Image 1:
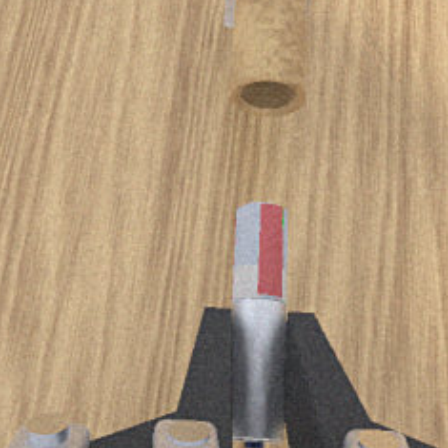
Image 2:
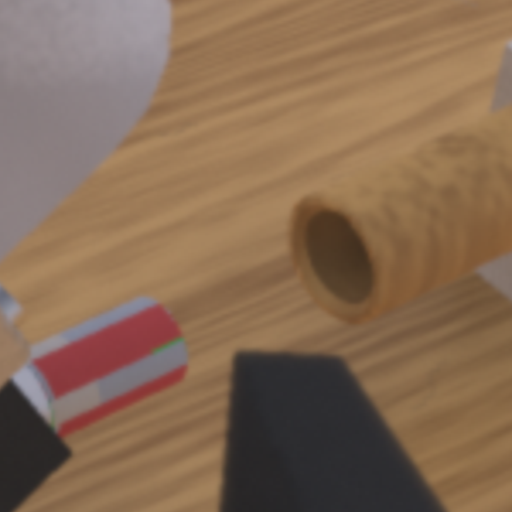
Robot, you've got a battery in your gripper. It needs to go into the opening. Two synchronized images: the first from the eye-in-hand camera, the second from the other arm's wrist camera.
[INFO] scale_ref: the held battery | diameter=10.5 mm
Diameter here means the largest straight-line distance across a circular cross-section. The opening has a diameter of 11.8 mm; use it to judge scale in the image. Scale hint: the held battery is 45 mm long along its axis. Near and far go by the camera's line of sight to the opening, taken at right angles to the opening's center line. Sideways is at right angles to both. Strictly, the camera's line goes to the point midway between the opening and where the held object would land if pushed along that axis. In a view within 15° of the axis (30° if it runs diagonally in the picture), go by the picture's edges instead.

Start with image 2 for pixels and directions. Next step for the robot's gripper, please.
It's lined up and straight, so slide it straight in.
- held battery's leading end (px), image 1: (262, 211)
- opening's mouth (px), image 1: (267, 99)
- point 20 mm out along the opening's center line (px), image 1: (264, 183)
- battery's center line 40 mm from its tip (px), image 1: (255, 417)
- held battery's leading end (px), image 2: (160, 339)
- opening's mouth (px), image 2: (332, 260)
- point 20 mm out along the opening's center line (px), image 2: (203, 320)
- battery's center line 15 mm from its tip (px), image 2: (55, 387)
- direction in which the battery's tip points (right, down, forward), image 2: [0.82, -0.29, 0.49]
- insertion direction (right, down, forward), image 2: [0.82, -0.29, 0.49]
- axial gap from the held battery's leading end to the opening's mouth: 26.2 mm
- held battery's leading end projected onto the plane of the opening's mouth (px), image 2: (330, 260)
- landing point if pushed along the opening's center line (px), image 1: (266, 99)
